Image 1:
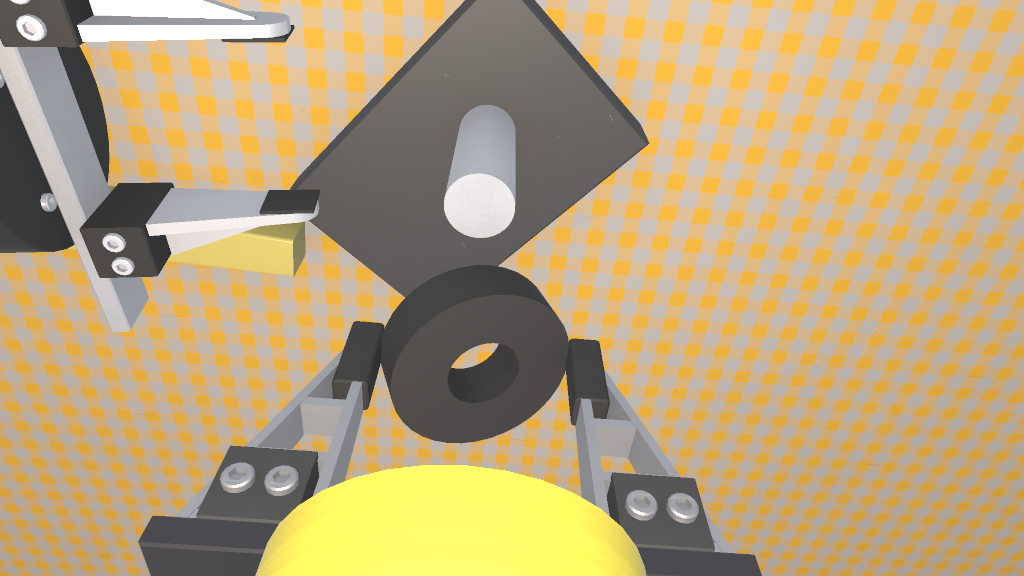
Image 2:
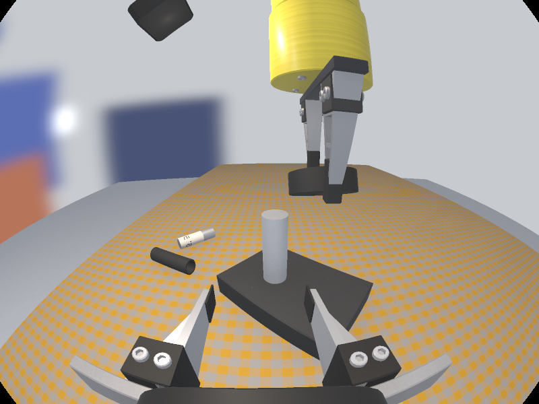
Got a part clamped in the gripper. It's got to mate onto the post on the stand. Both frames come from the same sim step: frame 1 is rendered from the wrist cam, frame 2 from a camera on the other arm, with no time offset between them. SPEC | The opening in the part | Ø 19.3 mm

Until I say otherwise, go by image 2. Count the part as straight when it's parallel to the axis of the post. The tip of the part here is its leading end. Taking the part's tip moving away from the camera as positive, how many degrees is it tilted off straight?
-20°
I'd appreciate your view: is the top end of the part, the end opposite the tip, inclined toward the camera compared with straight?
No
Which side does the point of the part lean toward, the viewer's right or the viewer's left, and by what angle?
The viewer's right, 5°
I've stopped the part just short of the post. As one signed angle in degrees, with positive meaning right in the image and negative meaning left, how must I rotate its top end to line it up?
5°
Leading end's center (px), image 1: (467, 340)
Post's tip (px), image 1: (479, 206)
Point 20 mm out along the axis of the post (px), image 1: (475, 244)
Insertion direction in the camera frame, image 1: [0.01, -0.56, 0.83]
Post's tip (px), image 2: (274, 214)
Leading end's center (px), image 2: (323, 193)
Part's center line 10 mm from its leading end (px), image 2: (322, 179)
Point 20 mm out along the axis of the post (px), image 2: (274, 186)
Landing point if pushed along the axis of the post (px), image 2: (322, 213)
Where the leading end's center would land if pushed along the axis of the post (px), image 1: (470, 309)
